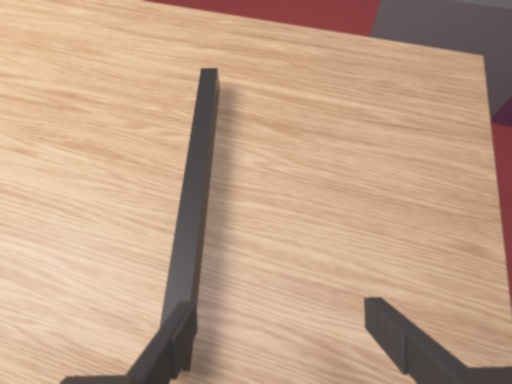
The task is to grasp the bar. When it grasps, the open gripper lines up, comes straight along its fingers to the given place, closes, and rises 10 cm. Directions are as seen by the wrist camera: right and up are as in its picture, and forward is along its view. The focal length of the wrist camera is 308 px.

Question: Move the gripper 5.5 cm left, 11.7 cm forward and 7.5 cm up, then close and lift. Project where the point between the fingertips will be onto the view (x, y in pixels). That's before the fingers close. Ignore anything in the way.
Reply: (204, 171)

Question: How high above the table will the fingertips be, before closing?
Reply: 2.0 cm

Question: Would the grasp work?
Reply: Yes.
